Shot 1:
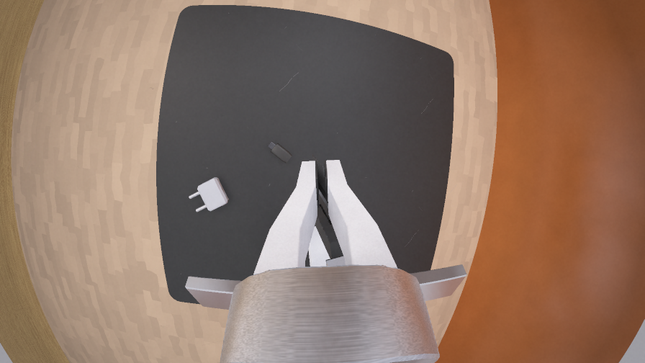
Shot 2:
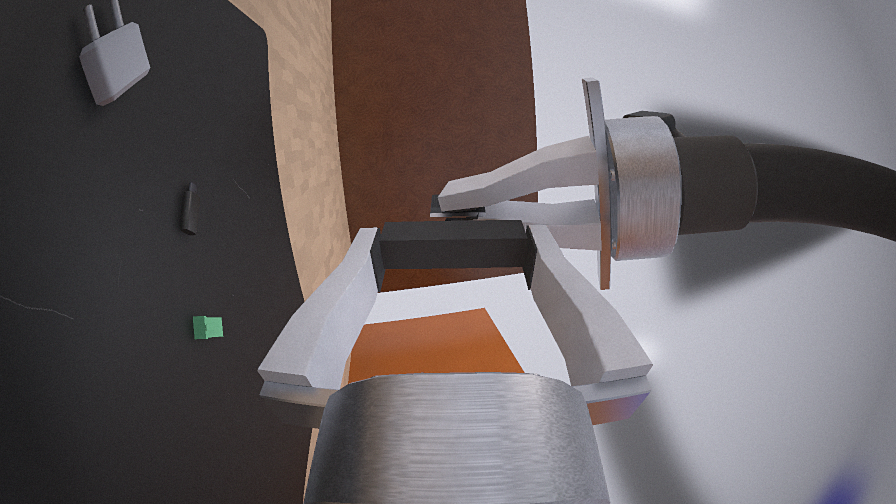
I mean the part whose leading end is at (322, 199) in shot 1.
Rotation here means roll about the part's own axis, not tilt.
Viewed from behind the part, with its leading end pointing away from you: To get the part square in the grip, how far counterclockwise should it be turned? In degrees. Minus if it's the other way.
-13
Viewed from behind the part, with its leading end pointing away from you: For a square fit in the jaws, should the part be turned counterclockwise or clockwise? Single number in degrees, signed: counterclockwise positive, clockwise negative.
-13
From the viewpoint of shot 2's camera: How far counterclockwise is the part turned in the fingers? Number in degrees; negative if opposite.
-13
